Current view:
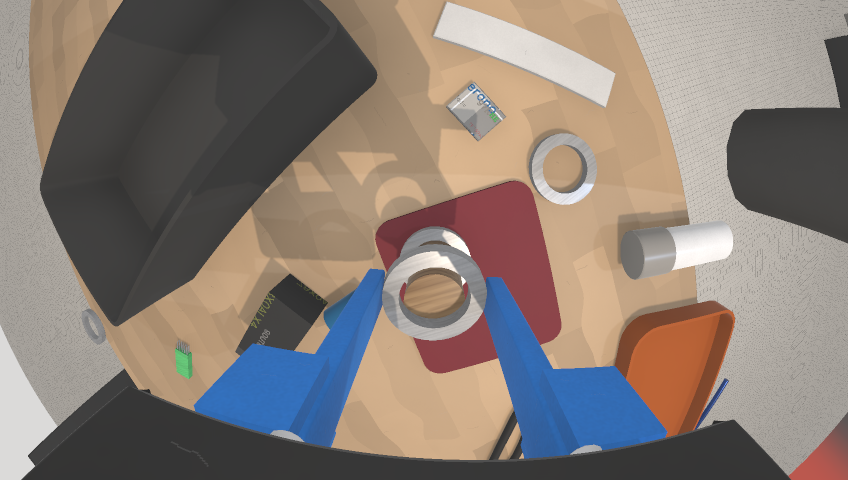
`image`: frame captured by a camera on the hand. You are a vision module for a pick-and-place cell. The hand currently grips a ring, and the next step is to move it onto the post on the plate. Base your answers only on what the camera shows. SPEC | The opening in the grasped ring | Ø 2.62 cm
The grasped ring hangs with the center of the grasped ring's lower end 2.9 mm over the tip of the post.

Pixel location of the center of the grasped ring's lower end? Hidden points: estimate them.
(433, 290)
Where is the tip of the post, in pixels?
(434, 303)
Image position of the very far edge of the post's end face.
(433, 329)
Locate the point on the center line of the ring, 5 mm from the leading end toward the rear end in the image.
(434, 297)
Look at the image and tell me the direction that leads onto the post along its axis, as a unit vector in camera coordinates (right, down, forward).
[0.04, -0.25, 0.97]
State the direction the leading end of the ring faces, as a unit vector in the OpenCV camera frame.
[-0.03, -0.38, 0.93]
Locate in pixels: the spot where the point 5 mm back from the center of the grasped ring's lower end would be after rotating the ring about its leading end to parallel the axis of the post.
(433, 295)
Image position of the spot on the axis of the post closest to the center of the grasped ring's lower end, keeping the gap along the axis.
(434, 306)
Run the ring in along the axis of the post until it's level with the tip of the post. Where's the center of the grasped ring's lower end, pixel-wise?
(434, 287)
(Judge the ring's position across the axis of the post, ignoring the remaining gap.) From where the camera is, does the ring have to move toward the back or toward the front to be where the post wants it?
back
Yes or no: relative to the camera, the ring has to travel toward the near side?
No
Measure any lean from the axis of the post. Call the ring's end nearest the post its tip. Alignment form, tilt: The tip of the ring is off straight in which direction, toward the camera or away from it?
The tip is off straight by 8° toward the camera.
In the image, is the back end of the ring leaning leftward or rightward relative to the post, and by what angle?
Rightward, 4°
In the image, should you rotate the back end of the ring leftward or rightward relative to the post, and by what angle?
Leftward, 4°
